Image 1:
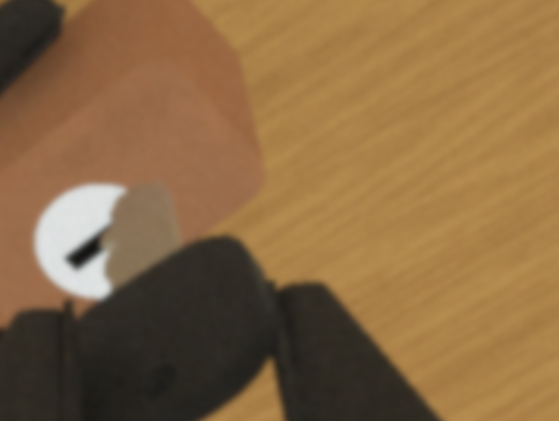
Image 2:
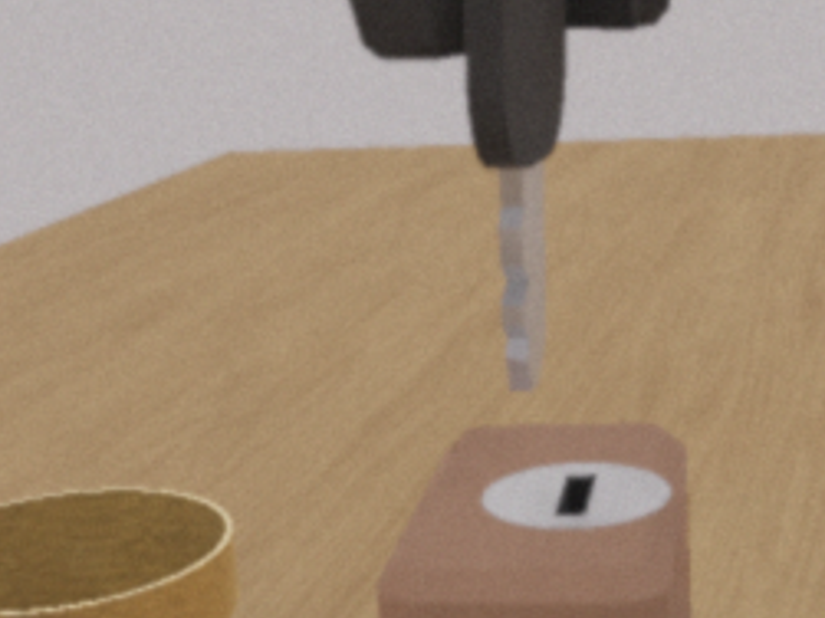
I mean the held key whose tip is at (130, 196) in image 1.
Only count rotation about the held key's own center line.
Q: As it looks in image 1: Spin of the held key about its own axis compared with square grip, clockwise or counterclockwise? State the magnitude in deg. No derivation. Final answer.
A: counterclockwise, 29 degrees
